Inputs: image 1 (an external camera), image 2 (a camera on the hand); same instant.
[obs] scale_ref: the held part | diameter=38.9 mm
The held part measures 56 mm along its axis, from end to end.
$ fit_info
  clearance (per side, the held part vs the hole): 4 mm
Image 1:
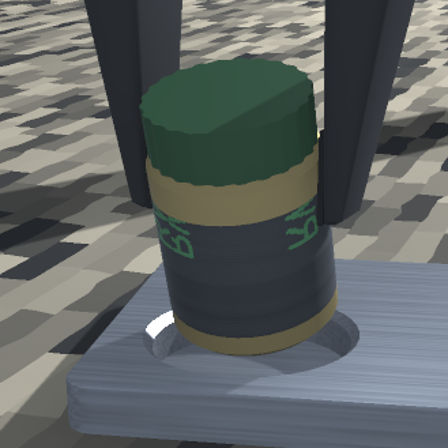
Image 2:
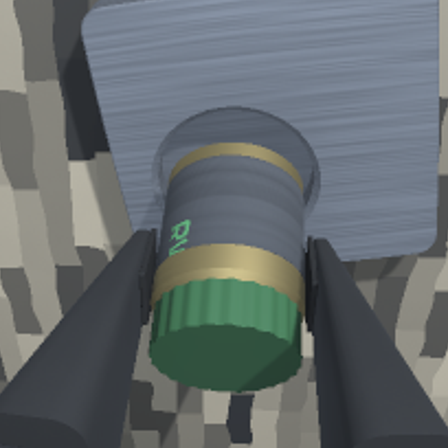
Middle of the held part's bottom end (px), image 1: [256, 310]
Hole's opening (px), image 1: [251, 333]
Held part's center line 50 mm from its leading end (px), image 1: [230, 121]
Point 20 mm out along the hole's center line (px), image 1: [250, 252]
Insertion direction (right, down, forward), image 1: [0.00, 0.96, 0.29]
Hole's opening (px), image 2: [235, 183]
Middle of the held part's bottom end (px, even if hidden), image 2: [235, 185]
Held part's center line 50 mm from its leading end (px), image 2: [226, 338]
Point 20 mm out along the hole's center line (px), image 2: [232, 223]
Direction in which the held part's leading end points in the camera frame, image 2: [0.00, -0.73, 0.68]
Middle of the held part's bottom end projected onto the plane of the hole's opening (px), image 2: [236, 176]
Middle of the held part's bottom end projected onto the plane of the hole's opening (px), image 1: [256, 329]
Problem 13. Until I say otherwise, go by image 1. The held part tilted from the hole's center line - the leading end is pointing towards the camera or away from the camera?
Away
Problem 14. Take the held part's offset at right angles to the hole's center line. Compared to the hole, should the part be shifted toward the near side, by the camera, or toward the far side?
Toward the near side, 2.3 mm.
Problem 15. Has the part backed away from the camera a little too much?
Yes
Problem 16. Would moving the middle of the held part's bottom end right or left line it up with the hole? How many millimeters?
Left, 1.1 mm
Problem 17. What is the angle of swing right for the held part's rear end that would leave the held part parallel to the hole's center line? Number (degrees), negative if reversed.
+6
